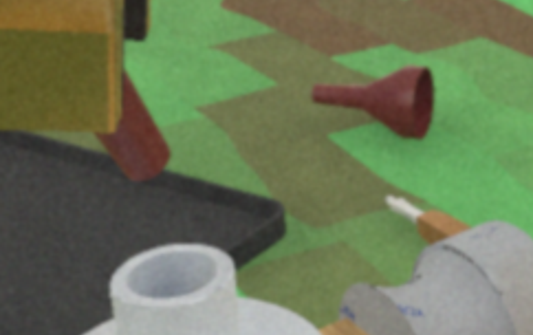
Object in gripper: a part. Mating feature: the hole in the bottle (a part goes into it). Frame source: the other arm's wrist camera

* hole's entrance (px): [172, 273]
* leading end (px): [148, 161]
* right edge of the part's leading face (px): [171, 151]
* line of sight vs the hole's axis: 61°
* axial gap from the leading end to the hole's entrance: 2.49 cm
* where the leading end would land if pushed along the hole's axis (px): [160, 263]

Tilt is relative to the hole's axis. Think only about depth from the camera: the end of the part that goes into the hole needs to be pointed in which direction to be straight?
Toward the camera

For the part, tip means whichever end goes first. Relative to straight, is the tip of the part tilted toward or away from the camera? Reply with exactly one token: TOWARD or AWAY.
AWAY

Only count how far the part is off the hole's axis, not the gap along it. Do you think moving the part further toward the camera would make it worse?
No

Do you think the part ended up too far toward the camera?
No

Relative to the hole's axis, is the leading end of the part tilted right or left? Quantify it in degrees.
right, 20°

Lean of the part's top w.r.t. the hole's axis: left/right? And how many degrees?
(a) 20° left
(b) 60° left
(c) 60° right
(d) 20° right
a
